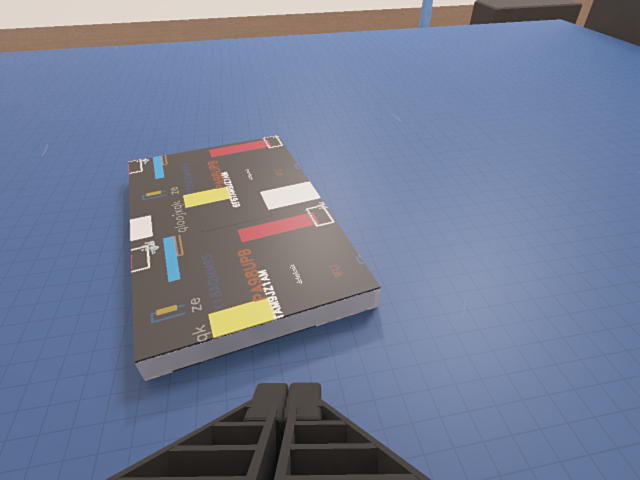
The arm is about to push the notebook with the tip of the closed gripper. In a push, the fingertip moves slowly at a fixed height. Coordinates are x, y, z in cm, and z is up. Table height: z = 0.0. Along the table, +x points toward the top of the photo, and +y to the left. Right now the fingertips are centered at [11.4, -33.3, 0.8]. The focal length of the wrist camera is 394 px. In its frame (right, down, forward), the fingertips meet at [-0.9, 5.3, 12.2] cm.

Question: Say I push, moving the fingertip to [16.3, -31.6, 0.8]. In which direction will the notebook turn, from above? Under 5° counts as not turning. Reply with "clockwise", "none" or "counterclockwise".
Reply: none

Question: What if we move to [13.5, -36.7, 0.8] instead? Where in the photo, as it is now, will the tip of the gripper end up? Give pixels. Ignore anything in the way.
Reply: [389, 350]

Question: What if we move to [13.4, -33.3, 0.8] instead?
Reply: [292, 354]

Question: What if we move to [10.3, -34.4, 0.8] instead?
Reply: [326, 447]
